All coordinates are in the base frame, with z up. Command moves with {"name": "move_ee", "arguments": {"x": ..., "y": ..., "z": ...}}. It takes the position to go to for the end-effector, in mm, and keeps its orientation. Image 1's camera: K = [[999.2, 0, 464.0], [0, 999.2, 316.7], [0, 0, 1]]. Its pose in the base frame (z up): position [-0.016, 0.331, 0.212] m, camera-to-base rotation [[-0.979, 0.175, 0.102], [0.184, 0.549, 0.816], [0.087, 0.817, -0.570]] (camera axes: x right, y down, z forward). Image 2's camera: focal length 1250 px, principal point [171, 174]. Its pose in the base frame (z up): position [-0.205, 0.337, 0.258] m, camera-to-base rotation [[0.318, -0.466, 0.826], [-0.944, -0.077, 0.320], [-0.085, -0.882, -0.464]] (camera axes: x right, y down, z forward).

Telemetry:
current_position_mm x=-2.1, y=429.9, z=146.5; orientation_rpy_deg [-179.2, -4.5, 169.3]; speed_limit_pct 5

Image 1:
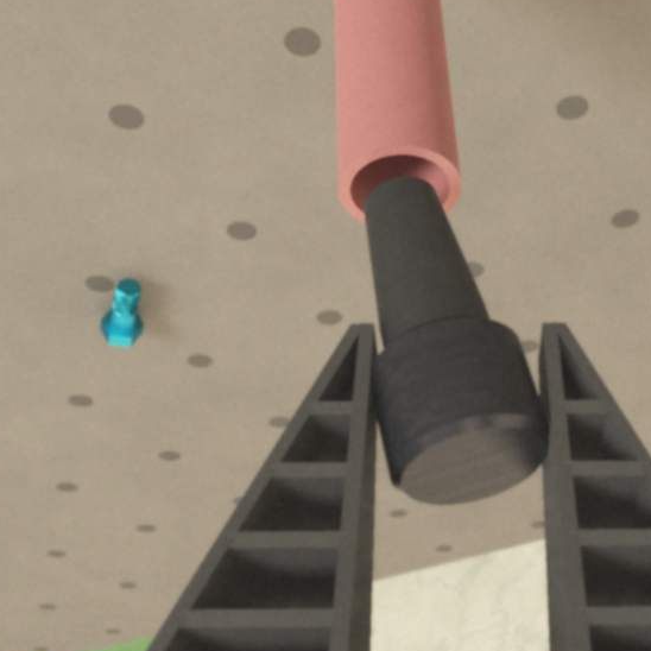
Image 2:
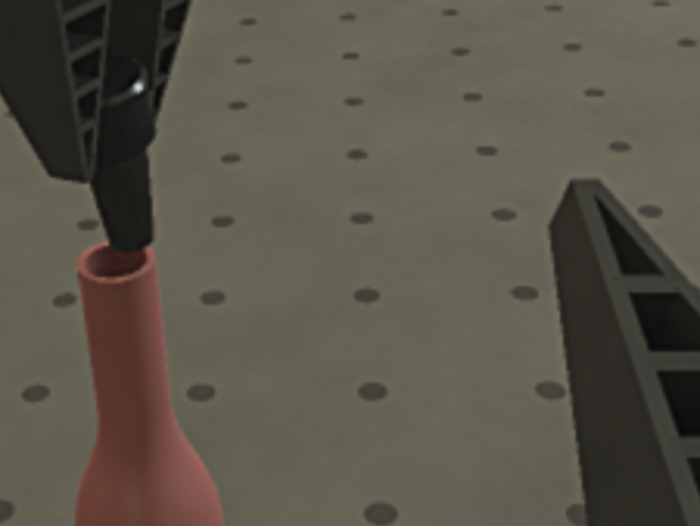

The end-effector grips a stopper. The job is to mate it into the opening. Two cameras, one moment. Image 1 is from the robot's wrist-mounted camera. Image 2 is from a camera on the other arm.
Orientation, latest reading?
[-179.2, -4.5, 169.3]
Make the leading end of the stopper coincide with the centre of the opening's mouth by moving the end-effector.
{"name": "move_ee", "arguments": {"x": -1.3, "y": 434.4, "z": 139.9}}
